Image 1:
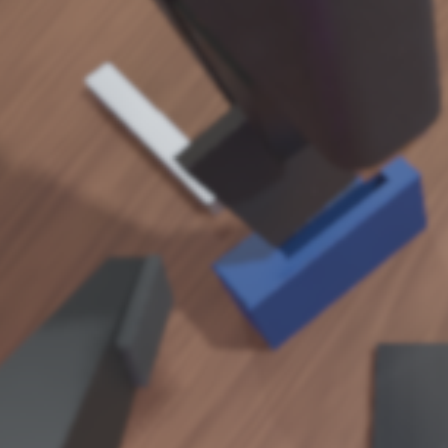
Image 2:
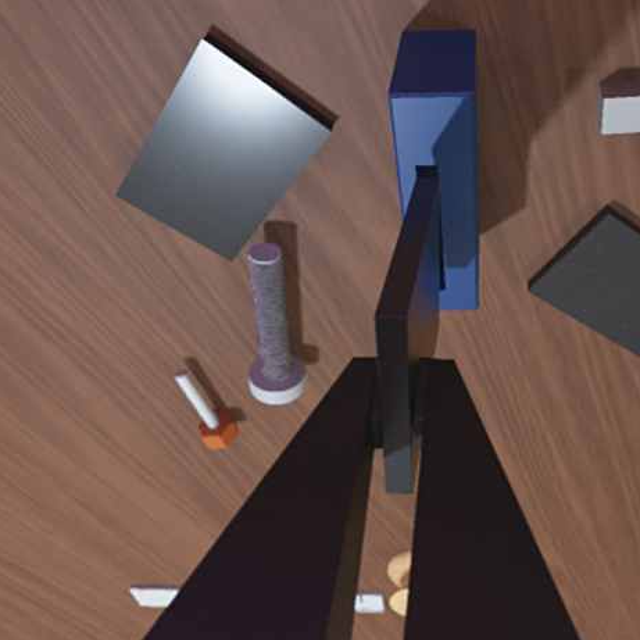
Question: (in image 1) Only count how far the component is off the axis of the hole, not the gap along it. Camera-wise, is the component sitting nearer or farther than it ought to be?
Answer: nearer
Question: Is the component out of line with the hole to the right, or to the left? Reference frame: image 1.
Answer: left
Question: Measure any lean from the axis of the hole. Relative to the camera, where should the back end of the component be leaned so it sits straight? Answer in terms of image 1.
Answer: Away from the camera
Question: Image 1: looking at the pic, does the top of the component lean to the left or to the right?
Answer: left
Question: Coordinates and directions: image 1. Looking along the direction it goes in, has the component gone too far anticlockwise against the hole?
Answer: No
